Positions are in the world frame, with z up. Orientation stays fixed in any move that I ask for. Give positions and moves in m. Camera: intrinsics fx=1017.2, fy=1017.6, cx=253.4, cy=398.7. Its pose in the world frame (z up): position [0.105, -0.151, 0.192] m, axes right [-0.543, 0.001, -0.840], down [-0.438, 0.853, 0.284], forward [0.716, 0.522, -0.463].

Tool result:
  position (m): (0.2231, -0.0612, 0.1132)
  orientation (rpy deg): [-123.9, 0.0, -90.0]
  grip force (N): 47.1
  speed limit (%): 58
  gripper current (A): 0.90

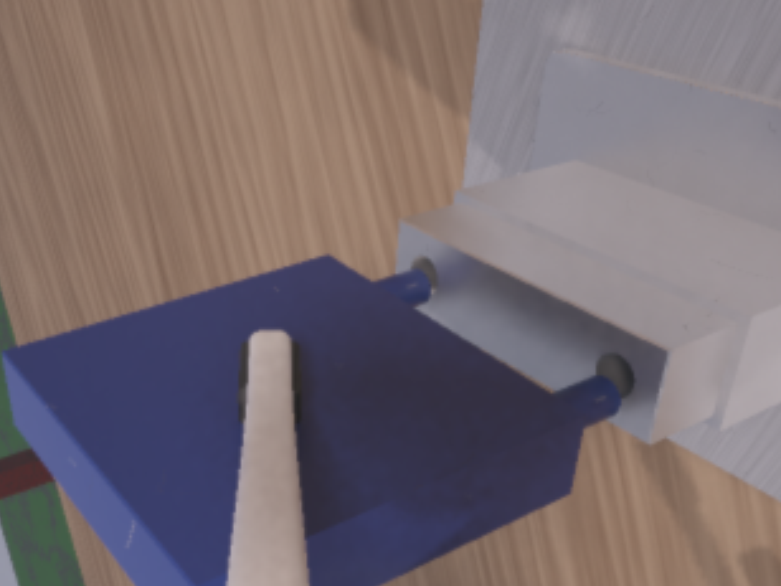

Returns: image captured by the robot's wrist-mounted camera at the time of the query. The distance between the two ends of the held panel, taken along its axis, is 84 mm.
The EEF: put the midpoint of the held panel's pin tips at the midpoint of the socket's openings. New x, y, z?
(0.2234, -0.0637, 0.1119)

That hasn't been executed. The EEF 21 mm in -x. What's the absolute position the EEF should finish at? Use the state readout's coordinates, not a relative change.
(0.2021, -0.0612, 0.1132)
